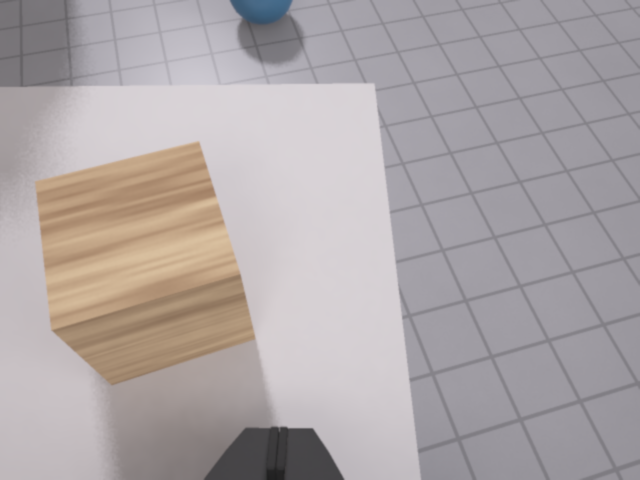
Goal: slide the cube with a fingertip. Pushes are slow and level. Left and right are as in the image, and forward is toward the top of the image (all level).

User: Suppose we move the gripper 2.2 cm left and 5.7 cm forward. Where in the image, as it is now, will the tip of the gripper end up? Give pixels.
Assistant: (222, 271)

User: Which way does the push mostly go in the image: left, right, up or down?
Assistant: up

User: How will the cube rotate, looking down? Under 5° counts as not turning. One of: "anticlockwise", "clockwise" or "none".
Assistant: anticlockwise

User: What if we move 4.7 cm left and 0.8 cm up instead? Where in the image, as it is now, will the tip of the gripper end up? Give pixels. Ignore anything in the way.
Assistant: (103, 443)
